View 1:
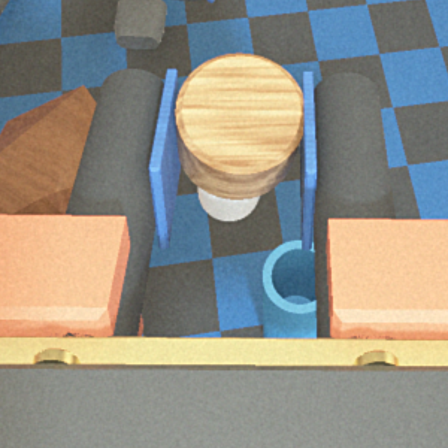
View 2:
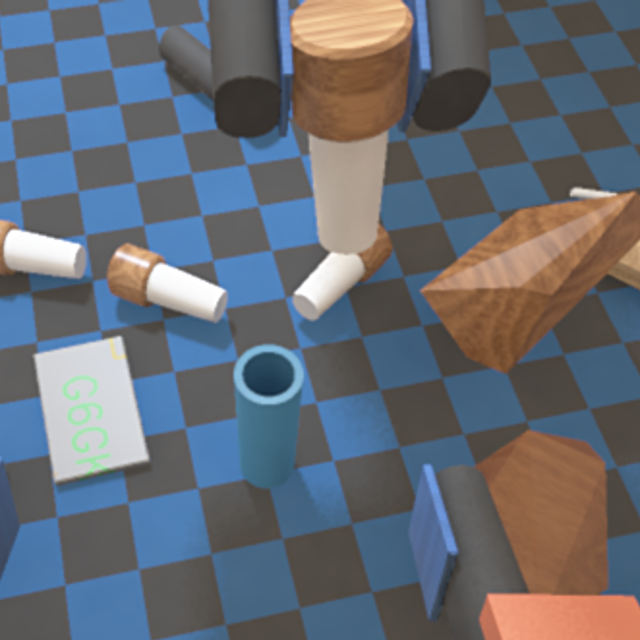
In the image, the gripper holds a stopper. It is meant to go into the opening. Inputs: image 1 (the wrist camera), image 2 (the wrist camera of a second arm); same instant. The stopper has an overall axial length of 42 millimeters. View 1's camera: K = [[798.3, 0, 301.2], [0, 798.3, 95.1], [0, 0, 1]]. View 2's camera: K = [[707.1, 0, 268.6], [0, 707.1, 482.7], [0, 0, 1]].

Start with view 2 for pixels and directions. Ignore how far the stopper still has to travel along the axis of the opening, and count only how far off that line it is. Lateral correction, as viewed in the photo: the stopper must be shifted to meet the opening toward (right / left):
Left
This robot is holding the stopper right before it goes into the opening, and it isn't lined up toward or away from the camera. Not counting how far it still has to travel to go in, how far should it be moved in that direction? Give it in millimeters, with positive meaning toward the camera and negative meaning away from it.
+2.4 mm
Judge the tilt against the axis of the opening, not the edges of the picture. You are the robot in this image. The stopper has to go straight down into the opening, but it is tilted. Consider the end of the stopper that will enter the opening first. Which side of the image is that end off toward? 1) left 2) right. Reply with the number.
2
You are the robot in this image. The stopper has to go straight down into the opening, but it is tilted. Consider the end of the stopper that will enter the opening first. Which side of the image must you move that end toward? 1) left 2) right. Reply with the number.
1
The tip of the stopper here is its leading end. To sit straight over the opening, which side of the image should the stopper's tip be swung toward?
Left
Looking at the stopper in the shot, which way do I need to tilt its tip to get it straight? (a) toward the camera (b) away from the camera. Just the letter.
b
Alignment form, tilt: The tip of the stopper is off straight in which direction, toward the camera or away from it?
The tip is off straight by 6.0° toward the camera.
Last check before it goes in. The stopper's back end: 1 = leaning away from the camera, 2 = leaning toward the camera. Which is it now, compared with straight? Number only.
1
